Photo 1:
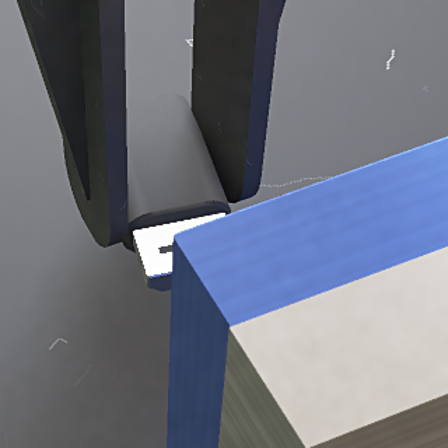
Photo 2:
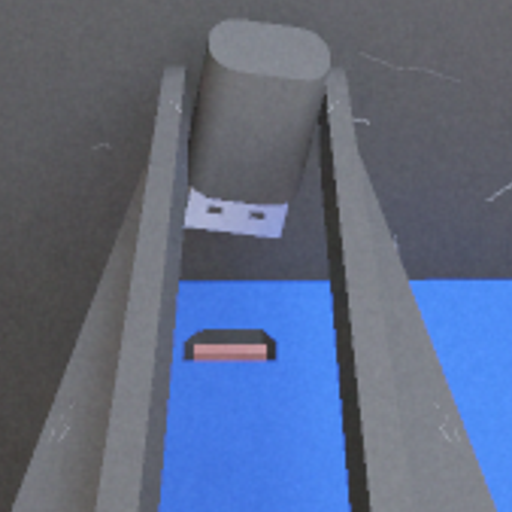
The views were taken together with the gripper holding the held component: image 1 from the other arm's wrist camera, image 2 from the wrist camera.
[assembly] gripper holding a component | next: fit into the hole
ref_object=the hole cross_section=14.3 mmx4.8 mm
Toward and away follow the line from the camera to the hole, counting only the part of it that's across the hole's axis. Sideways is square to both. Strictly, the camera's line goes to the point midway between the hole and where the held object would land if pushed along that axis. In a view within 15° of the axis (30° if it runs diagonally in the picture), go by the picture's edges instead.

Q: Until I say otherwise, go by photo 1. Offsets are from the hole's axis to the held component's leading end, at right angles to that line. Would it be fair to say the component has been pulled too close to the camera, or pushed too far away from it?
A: pushed
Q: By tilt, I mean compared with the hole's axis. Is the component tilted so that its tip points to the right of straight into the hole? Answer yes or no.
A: no
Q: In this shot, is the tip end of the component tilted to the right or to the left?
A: It's tilted to the left.
